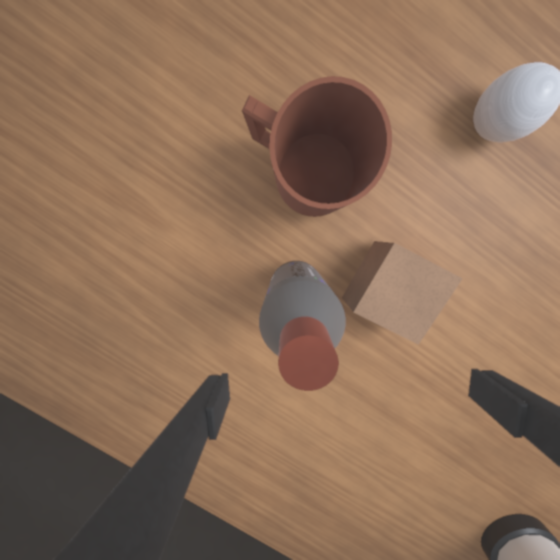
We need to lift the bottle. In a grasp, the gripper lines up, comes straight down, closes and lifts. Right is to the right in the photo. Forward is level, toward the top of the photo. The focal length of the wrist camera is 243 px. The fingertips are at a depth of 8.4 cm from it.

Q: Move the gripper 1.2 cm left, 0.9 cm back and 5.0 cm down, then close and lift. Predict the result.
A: It's held firmly, and lifts cleanly.

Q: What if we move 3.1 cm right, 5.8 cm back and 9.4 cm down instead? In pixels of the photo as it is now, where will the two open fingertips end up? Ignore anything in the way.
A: (301, 379) and (409, 377)

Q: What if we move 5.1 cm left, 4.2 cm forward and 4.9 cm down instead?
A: (152, 253) and (309, 247)

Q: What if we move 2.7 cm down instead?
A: (243, 349) and (424, 345)

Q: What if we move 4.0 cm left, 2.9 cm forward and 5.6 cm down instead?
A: (180, 276) and (326, 272)

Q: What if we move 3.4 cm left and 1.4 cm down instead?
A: (156, 362) and (355, 358)

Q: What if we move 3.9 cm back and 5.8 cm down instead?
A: (254, 385) and (388, 382)

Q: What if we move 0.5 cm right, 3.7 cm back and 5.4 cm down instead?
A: (261, 386) and (400, 384)

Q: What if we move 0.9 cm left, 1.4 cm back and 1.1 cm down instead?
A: (215, 400) and (421, 397)
